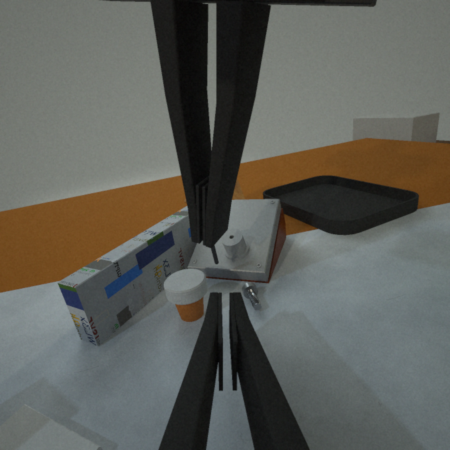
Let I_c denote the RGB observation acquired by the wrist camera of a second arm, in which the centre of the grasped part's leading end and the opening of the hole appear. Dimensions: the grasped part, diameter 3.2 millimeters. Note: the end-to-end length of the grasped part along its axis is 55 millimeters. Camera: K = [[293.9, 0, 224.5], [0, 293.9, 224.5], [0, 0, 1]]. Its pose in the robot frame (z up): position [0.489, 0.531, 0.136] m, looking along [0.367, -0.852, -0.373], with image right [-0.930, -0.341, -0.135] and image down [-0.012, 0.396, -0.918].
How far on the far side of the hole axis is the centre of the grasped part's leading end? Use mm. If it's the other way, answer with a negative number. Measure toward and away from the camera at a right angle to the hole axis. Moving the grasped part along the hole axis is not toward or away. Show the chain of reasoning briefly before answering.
Leading end at (216,262), hole at (231,236)
Gap along the axis ≈ 1.5 mm
Pushed straight in, it lands at (217,263)
Its miss has a component of 18.6 px closer to the camera
Scale that way ≈ 0.97 px/mm
Offset = 18.6 / 0.97 = 19.2 mm
Answer: -19.2
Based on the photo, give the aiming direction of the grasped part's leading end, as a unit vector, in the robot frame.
[0.18, -0.46, -0.87]
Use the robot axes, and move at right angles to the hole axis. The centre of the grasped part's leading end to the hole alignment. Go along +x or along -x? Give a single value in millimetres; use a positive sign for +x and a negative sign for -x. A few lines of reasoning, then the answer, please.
Move right ≈ 18.9 mm, along [-0.83, -0.50, 0.24]
Move farther from the camera ≈ 19.1 mm, along [0.56, -0.75, 0.36]
x: 18.9 × -0.83 + 19.1 × 0.56 = -5.0 mm
Answer: -5.0
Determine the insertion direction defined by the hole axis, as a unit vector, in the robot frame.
[0.00, -0.43, -0.90]
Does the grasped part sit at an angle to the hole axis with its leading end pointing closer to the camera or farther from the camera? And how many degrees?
Farther, 7 deg
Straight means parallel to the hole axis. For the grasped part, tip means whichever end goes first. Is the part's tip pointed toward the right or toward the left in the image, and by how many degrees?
Toward the left, 7°
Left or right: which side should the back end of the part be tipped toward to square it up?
Left
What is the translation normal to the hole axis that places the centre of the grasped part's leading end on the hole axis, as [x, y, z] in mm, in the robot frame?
[-4.9, -23.8, 11.4]
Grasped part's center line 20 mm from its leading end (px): (213,248)
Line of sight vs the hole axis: 43 deg
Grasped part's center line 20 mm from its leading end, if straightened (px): (208,246)
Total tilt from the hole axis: 10 deg
